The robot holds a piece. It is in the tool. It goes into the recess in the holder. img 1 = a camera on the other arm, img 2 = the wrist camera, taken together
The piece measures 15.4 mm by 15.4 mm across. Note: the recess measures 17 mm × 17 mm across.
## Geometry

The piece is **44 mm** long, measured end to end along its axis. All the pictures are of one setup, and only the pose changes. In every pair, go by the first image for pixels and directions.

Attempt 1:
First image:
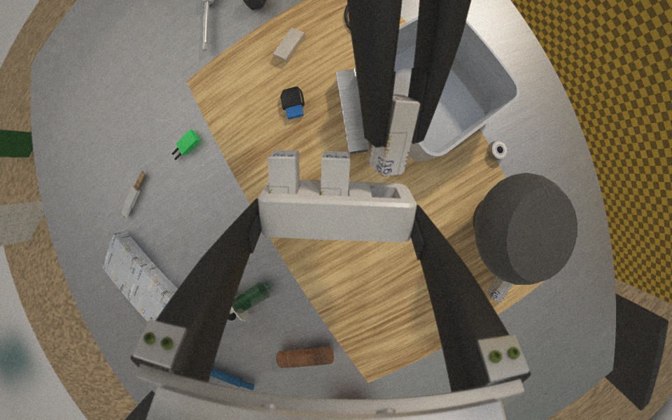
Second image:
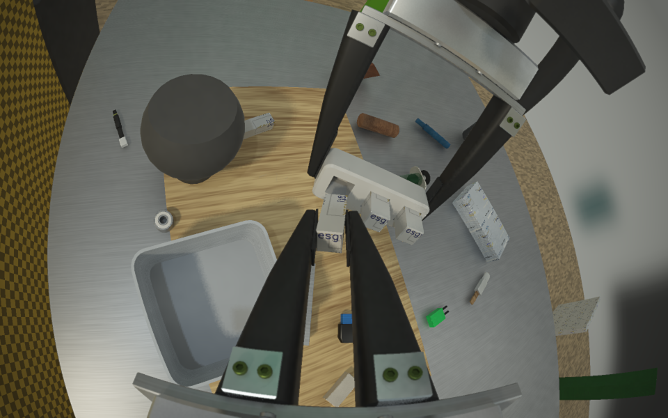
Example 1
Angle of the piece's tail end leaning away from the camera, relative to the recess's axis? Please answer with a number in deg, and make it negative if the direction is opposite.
-8

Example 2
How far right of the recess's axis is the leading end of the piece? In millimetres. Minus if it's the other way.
-0.8

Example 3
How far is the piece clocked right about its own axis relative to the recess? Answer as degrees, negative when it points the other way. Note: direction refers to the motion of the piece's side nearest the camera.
23
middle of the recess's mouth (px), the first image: (384,192)

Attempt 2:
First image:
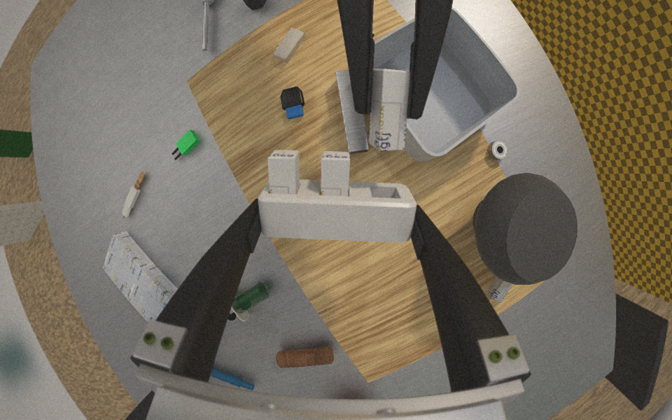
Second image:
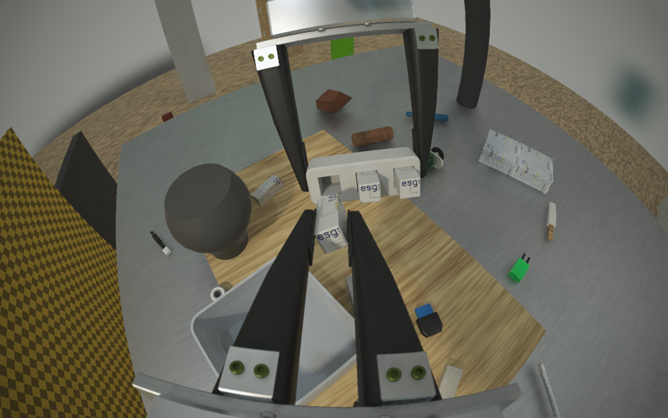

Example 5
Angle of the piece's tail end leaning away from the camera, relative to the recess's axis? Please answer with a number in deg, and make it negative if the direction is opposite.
-2

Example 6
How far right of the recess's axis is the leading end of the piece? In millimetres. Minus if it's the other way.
-1.9

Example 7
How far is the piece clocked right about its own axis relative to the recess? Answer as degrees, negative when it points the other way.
15
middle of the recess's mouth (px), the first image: (384,192)

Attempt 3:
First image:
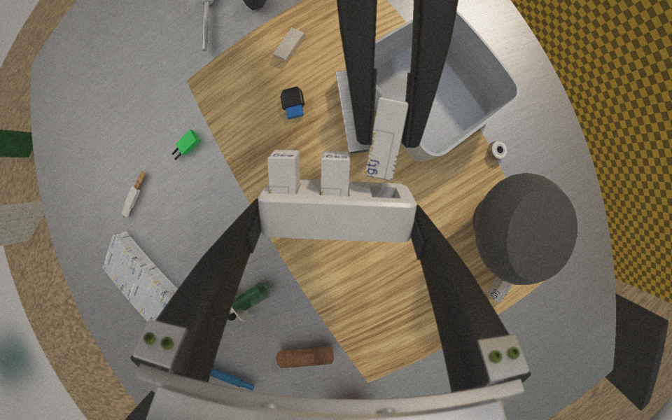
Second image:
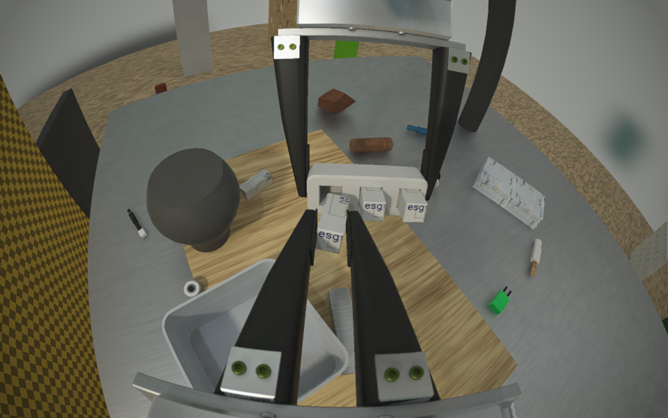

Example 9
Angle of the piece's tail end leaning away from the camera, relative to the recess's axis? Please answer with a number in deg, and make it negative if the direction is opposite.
1

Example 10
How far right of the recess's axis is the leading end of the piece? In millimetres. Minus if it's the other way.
-4.7

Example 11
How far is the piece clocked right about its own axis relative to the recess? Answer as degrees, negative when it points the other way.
-8
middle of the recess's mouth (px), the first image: (384,192)

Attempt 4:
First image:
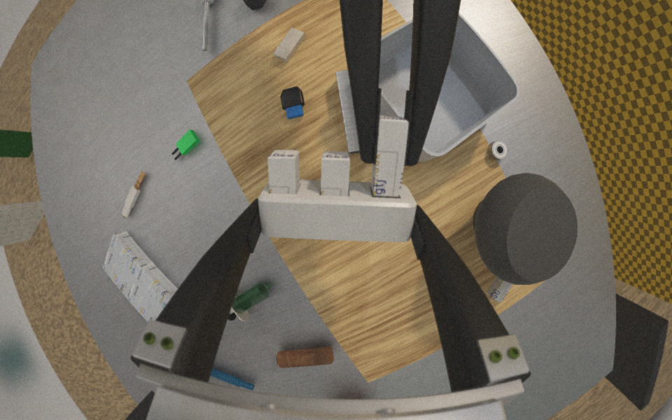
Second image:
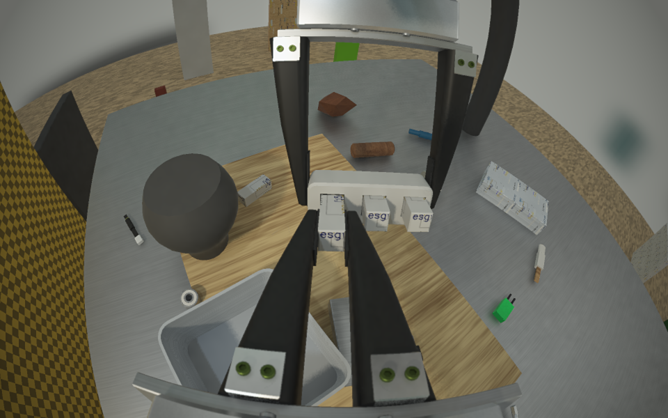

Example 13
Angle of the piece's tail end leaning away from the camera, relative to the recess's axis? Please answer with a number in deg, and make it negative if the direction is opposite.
0

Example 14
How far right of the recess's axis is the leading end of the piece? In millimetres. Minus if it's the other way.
0.1

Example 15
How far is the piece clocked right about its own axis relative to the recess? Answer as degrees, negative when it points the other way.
0
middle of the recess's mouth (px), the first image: (384,192)

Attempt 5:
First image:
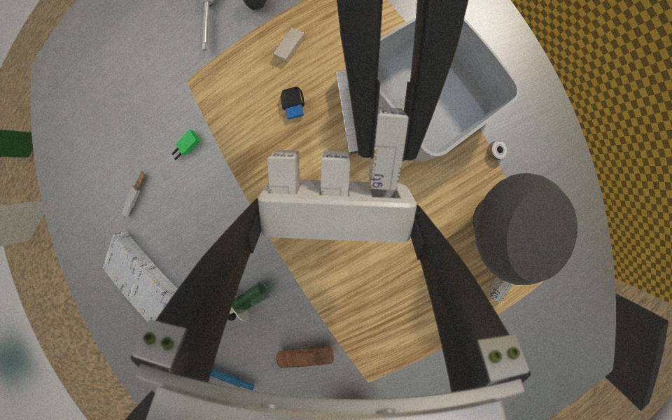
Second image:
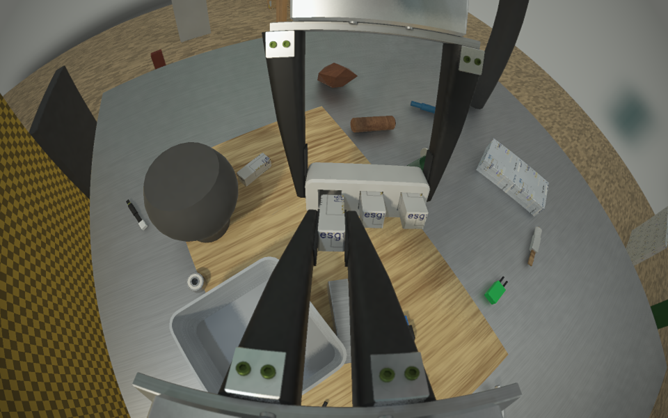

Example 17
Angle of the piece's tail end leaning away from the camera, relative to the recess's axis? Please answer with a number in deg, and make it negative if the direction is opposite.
-9

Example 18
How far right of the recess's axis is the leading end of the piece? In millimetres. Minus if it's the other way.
-2.0

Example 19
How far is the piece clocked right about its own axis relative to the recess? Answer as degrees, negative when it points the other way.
0
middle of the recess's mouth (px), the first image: (384,192)

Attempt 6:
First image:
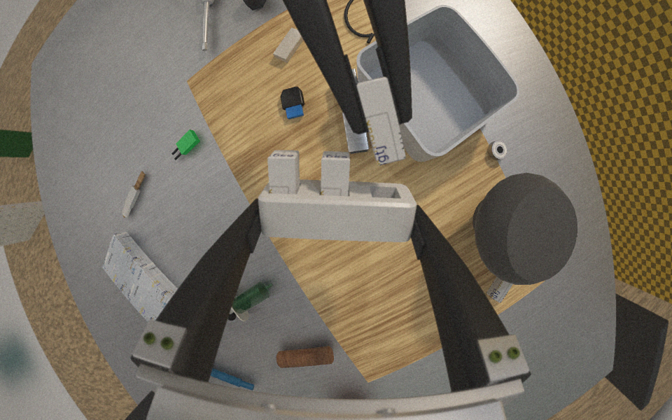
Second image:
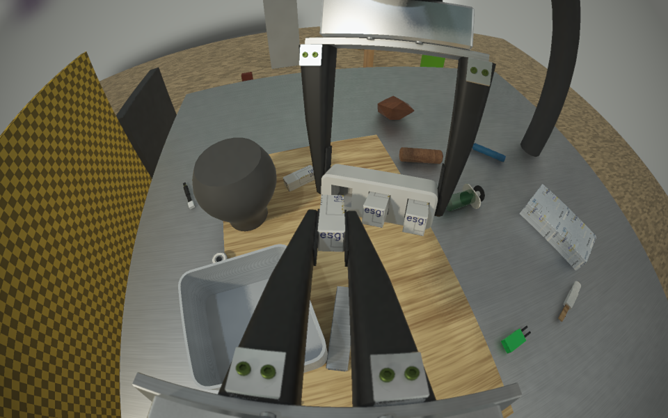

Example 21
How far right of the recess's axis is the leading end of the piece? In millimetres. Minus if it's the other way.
0.9

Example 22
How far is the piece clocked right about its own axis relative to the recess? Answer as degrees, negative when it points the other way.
0
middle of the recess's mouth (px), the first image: (384,192)
